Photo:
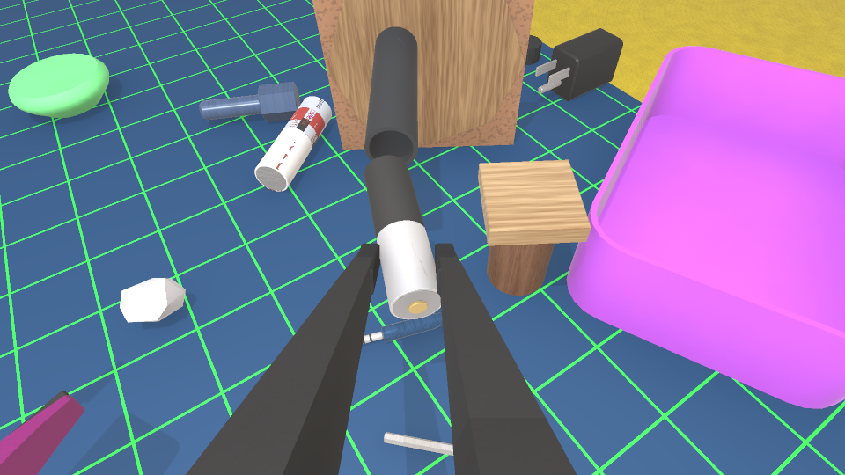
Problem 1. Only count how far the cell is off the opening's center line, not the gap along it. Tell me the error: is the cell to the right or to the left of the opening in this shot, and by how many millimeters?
To the left, 2 millimeters

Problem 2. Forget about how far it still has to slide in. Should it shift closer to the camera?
Yes

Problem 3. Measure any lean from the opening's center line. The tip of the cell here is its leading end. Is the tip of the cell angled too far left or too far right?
Too far left

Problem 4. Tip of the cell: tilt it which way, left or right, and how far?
11.3° to the right
